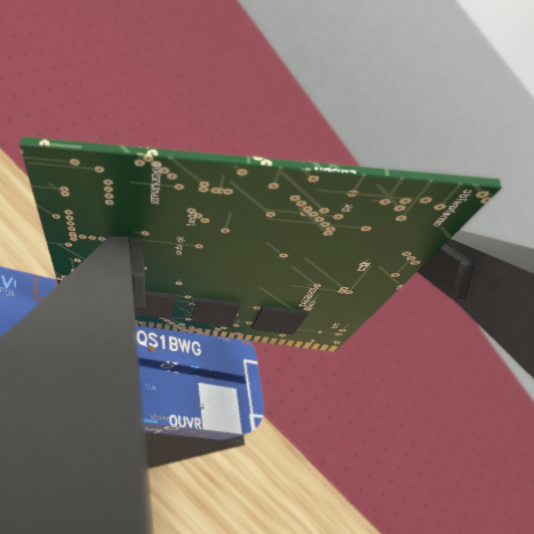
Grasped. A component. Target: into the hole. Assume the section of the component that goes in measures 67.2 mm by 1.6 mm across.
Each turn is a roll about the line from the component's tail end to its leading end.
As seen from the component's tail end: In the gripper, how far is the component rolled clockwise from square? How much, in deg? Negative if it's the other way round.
10
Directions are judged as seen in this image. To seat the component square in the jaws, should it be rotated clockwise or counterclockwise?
counterclockwise
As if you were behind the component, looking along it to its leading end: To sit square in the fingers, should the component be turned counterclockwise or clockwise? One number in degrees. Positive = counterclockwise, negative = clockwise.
10
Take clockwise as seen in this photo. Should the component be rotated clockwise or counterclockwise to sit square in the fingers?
counterclockwise
